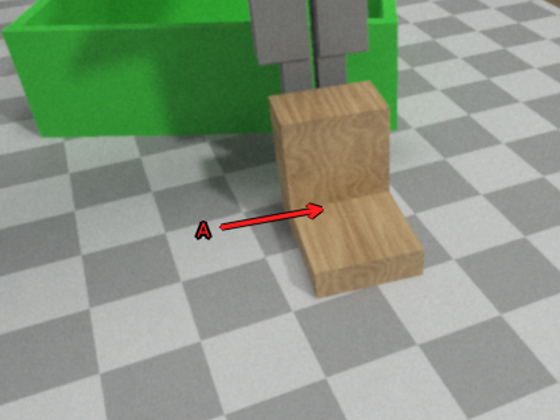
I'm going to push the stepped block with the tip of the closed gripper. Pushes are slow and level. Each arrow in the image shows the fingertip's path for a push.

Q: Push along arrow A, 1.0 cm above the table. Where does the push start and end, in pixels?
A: From [222, 227] to [320, 209]

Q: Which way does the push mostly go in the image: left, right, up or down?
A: right

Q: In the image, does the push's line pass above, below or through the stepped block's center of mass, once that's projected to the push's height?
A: Through it

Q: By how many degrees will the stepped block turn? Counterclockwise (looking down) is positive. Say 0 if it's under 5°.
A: 0
